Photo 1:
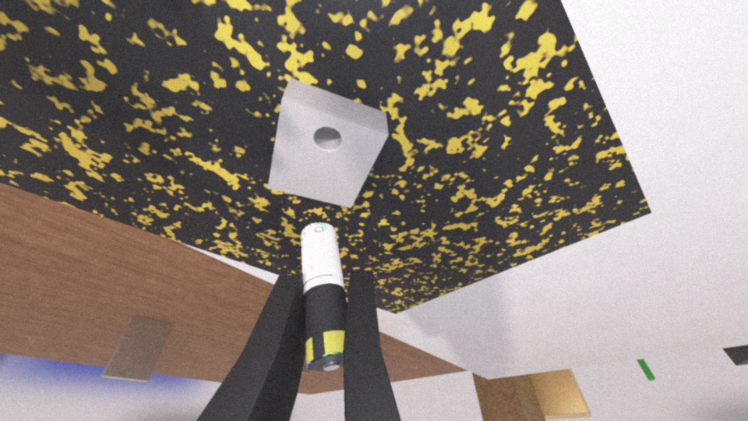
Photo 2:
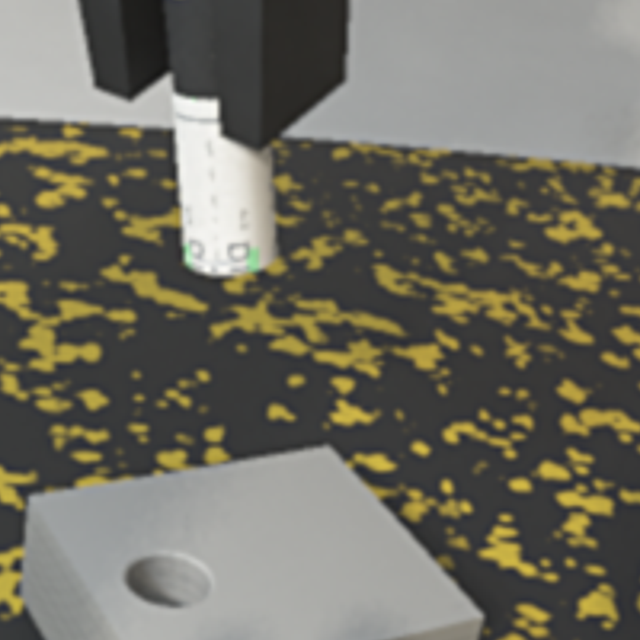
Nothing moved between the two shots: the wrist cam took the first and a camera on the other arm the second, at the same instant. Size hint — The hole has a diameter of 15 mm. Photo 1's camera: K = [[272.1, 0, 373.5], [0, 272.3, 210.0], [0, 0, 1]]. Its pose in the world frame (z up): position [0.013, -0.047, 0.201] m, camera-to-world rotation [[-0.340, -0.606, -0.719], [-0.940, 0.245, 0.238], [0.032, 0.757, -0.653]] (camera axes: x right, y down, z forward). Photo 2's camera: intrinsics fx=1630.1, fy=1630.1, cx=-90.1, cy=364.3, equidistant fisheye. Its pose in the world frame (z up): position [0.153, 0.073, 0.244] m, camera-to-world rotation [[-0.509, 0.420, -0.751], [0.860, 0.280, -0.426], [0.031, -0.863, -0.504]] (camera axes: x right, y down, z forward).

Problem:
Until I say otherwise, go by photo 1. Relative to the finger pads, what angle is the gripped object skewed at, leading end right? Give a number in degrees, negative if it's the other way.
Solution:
-11
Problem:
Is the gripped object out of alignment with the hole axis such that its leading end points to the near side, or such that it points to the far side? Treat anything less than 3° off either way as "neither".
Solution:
Far side
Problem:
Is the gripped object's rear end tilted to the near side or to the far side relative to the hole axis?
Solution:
Near side
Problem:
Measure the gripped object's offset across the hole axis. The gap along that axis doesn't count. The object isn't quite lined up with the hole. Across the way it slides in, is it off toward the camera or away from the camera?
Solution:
away
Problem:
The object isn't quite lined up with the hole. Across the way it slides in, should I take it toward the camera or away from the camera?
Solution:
toward
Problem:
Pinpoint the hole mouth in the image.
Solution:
(327, 139)
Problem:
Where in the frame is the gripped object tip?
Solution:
(318, 233)
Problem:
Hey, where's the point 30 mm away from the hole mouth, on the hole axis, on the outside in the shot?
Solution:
(322, 176)
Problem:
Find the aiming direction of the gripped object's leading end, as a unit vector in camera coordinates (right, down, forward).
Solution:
[-0.21, -0.70, 0.68]
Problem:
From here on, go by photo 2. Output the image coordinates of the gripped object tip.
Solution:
(231, 259)
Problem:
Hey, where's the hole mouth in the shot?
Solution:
(168, 578)
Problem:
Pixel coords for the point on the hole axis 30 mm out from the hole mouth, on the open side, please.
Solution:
(190, 433)
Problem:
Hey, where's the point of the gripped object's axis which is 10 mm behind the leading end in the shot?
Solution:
(227, 198)
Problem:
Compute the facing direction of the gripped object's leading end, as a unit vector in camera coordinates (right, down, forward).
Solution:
[0.13, 0.90, 0.41]
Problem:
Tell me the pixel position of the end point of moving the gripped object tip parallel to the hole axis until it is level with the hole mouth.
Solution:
(185, 567)
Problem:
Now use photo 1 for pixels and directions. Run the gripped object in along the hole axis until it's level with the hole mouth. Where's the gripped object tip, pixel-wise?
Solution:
(329, 146)
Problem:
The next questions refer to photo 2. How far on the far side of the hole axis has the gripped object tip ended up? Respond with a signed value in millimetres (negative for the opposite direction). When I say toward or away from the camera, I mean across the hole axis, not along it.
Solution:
4.0
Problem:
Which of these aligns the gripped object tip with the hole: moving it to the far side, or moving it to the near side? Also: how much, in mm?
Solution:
Near side, 4.0 mm
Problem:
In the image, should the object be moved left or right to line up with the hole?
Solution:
Left
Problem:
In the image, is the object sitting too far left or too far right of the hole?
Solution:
Right
